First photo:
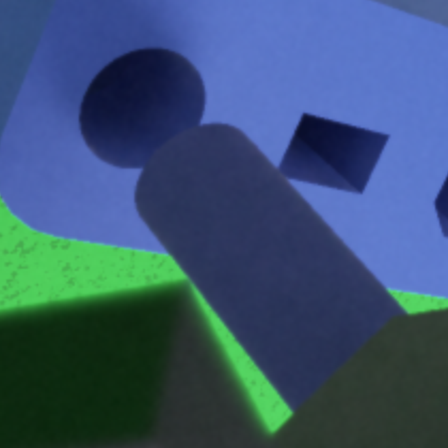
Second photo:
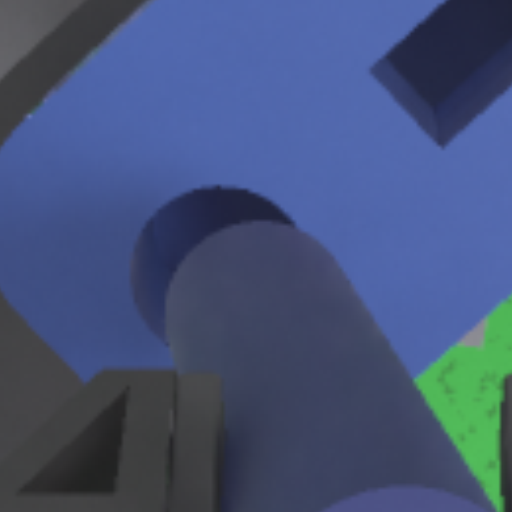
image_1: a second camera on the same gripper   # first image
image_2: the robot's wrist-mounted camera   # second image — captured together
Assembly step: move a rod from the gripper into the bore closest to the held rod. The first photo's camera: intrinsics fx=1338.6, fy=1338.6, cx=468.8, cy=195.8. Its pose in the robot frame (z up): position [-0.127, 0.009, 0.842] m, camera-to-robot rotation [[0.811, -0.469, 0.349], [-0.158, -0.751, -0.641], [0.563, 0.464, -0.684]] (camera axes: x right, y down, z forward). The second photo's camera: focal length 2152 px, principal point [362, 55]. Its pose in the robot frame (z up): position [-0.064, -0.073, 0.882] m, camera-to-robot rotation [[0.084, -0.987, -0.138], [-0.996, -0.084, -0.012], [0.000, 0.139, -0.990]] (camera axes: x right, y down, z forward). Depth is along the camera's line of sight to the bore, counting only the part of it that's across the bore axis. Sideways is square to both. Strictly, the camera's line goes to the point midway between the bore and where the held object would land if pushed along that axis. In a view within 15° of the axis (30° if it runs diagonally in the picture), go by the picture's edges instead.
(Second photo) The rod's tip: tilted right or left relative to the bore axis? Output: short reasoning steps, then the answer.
Tip at [258, 313]
30 mm back along its center line: [319, 450]
If it were straight, that would be at [232, 452]
The difference has a component of 86.4 px right
At about 18.0 px/mm, that's 86.4 / 18.0 = 4.8 mm
Its tail end leans asin(4.8 / 30) = 9° that way, so its tip points left
Answer: left
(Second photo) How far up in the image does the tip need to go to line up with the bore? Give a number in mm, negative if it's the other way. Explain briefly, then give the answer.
Tip at [258, 313], bore at [221, 275]
Gap along the axis ≈ 10.1 mm
Pushed straight in, it lands at [265, 278]
Its miss has a component of 2.6 px down in the image
Scale that way ≈ 13.2 px/mm
Offset = 2.6 / 13.2 = 0.2 mm
Answer: 0.2
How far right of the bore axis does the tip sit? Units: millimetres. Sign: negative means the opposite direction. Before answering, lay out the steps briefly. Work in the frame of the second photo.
Tip at [258, 313], bore at [221, 275]
Gap along the axis ≈ 10.1 mm
Pushed straight in, it lands at [265, 278]
Its miss has a component of 44.0 px right
Scale that way ≈ 13.53 px/mm
Offset = 44.0 / 13.53 = 3.3 mm
Answer: 3.3
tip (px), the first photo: [196, 179]
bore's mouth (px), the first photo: [144, 109]
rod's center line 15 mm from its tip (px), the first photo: [274, 271]
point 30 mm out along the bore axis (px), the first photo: [282, 256]
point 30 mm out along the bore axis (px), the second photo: [188, 395]
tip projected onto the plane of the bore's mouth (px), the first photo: [154, 134]
